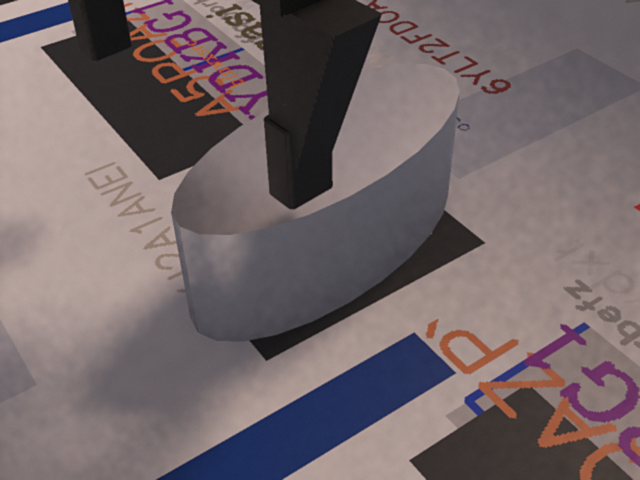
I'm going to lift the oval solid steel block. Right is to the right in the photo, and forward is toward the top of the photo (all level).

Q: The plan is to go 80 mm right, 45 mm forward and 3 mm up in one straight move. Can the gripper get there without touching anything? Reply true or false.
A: true
